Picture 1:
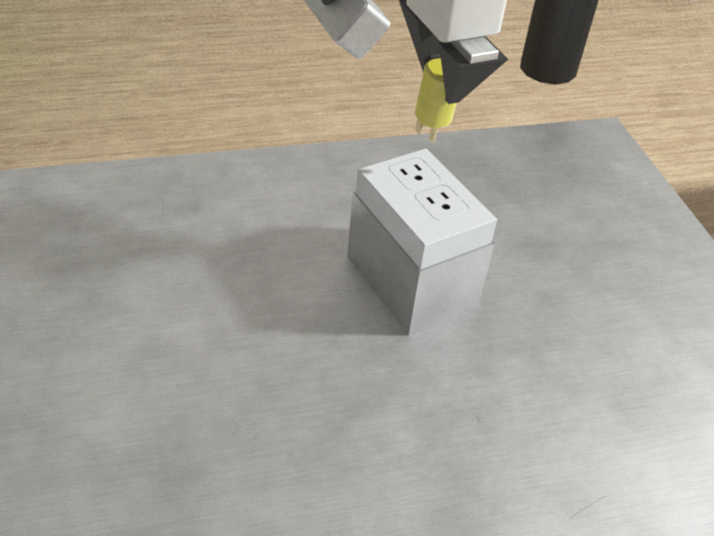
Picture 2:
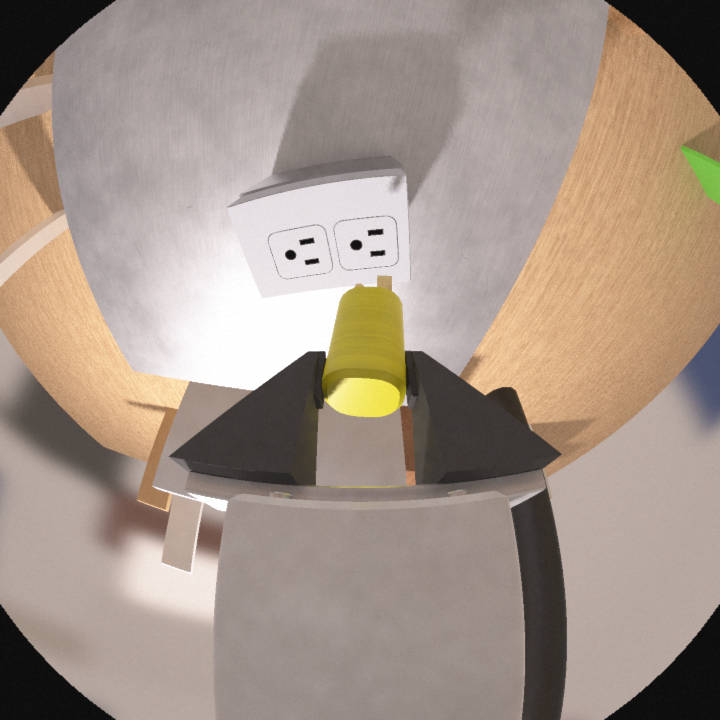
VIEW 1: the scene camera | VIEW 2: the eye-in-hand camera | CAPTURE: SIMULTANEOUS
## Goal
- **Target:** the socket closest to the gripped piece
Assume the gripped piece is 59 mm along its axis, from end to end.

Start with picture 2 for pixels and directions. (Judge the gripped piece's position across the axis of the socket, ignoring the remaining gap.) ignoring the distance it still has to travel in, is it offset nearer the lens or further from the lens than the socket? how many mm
further from the lens, 8.0 mm
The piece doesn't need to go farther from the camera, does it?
No, it doesn't.
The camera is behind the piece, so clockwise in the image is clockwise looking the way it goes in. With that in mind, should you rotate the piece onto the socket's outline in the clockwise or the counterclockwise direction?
Rotate it in the counterclockwise direction.
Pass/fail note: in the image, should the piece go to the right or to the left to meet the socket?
To the left
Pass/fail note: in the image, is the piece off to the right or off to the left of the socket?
Off to the right
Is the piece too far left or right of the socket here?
right
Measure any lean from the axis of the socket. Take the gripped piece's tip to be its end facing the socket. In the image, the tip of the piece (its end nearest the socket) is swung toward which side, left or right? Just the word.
right
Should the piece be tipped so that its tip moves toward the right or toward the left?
Its tip should move toward the left.
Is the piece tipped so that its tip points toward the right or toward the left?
Its tip points toward the right.
